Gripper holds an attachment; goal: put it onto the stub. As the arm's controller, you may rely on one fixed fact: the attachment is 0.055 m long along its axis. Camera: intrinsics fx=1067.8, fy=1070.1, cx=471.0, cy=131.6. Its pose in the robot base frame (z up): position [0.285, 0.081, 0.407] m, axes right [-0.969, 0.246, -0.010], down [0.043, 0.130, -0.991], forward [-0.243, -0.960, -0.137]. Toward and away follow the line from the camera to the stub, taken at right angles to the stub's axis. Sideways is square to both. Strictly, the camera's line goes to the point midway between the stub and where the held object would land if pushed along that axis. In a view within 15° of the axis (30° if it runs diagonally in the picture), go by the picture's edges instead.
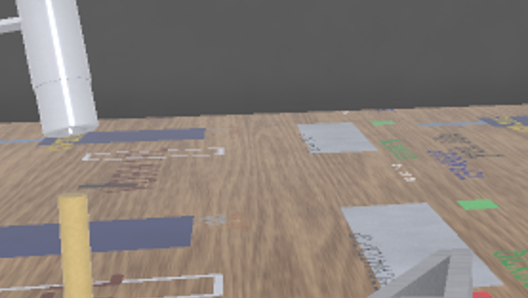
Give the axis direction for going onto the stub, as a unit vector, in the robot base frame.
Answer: [0.00, 0.00, -1.00]

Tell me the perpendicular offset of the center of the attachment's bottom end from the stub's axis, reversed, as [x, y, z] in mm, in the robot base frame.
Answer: [1.0, -2.7, 0.0]

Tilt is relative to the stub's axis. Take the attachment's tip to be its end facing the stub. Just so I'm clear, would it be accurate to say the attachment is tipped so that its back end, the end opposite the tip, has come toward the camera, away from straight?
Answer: No

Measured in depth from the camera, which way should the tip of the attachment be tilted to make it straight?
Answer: Away from the camera

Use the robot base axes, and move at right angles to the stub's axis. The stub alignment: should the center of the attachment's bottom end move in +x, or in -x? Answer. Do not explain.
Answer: +x

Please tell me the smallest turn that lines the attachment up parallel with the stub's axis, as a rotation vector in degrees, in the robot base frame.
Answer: [-16, -9, 0]

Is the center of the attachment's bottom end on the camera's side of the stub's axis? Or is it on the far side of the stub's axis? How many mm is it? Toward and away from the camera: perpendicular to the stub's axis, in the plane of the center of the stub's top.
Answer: Hard to tell from this view: somewhere between 7.0 mm to the camera's side and 4.0 mm to the far side. A closer look or another angle would help.

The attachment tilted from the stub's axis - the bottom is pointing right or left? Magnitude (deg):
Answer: Right, 7°

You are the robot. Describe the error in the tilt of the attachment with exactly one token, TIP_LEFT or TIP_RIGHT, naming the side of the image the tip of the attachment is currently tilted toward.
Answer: TIP_RIGHT

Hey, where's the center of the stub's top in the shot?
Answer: (72, 195)

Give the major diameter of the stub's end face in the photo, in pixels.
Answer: 29 px

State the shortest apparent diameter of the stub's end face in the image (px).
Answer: 5 px

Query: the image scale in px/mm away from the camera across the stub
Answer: 0.8

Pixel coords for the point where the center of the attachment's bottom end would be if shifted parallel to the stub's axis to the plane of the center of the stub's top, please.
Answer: (75, 197)
